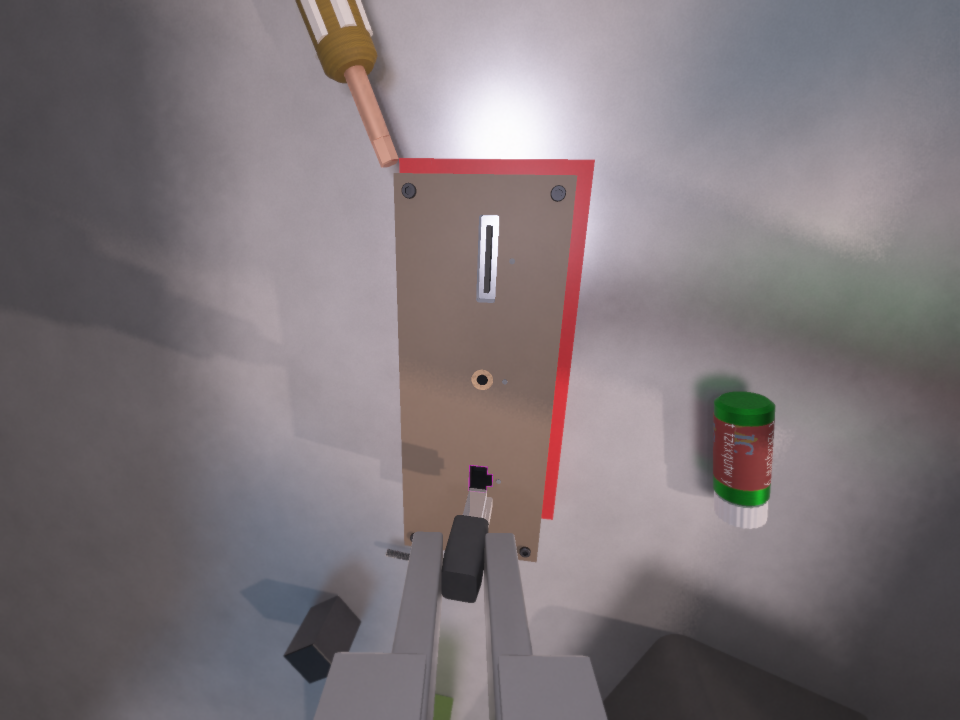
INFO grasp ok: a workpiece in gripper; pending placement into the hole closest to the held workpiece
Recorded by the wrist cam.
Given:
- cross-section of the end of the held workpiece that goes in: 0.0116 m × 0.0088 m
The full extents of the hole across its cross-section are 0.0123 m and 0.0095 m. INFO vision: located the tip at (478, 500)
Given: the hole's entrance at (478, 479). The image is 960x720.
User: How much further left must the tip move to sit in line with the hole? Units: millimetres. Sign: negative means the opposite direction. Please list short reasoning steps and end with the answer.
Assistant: Tip at (478, 500), hole at (478, 479)
Gap along the axis ≈ 14.4 mm
Pushed straight in, it lands at (482, 478)
Its miss has a component of 3.9 px right
Scale that way ≈ 2.39 px/mm
Offset = 3.9 / 2.39 = 1.6 mm
Final answer: 1.6
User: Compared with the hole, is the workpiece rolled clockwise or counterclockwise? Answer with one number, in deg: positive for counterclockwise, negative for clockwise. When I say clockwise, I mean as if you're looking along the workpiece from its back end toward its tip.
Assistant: 1
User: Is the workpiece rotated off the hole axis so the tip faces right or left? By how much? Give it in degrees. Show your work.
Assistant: Tip at (478, 500)
30 mm back along its center line: (463, 566)
If it were straight, that would be at (467, 561)
The difference has a component of 3.1 px left
At about 3.17 px/mm, that's 3.1 / 3.17 = 1.0 mm
Its back end leans asin(1.0 / 30) = 2° that way, so its tip points right
Final answer: 2° right
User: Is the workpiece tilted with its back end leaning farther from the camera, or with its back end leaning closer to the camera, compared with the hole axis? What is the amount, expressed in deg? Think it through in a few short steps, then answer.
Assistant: If it were straight, the workpiece would be seen about 38° from end-on
It's seen about 43° from end-on
Its back end leans 43 - 38 = 5° farther from the camera, so its tip points closer to the camera
Final answer: 5° farther
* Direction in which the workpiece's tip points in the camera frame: [0.18, -0.39, 0.90]
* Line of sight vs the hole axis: 35°
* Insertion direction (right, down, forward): [0.14, -0.31, 0.94]
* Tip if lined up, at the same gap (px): (473, 501)
